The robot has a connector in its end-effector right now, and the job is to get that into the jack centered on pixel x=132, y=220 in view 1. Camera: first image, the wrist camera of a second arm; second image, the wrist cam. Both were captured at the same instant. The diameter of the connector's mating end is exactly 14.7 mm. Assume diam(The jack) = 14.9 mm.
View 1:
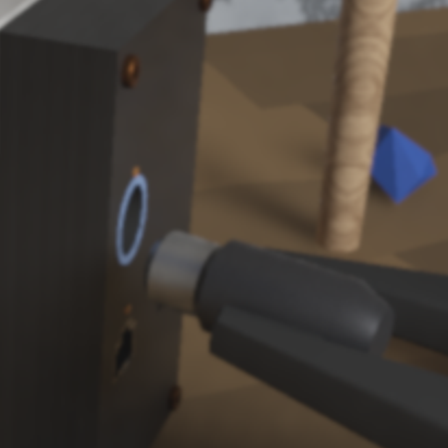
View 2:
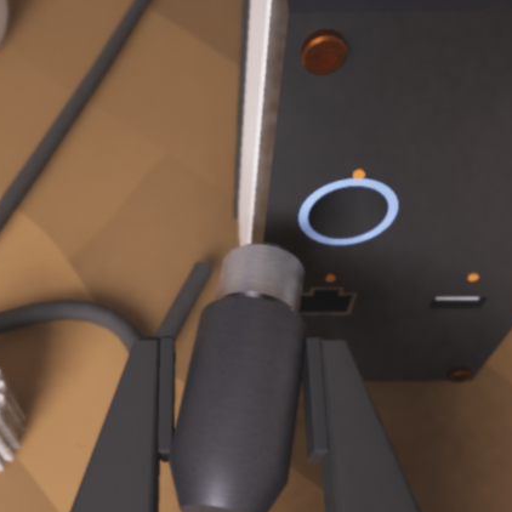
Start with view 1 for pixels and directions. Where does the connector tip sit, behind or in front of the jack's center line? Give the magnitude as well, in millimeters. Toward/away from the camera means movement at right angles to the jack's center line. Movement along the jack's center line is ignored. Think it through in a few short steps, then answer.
View 1: leading end at [156, 264], jack at [132, 220]
View 2: leading end at [265, 259], jack at [347, 213]
Let g be the gap along the axis, d the offset away from view 1's camera, and s the offset downward in view 1
s ≈ 7.6 mm
In view 1 it looks 6.1 mm out along the axis: 0.97 g + 0.26 d = 6.1
In view 2 it looks -15.5 mm across the axis (right is positive): 0.75 d - 0.67 s = -15.5
Solving: g = 10.0 mm, d = -13.9 mm
Answer: in front, 13.9 mm

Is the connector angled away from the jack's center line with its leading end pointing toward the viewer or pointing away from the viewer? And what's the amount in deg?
away, 9°

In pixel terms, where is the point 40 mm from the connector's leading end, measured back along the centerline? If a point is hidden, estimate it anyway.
[346, 328]

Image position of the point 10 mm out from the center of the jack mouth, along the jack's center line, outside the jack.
[179, 229]

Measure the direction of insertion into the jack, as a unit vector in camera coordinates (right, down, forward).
[-0.95, -0.21, 0.22]

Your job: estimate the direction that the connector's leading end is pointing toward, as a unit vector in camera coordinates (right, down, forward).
[-0.88, -0.33, 0.35]

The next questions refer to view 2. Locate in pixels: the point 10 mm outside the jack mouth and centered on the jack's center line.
[354, 256]

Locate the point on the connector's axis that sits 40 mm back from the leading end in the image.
[227, 472]

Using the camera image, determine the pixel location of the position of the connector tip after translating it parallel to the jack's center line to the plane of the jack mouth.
[262, 217]

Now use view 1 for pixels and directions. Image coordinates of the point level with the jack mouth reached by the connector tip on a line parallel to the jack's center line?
[106, 254]

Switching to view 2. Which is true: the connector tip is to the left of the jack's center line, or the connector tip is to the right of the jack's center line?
left

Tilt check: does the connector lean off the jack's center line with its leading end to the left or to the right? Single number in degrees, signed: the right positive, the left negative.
11

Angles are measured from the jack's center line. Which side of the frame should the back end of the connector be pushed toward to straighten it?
Right
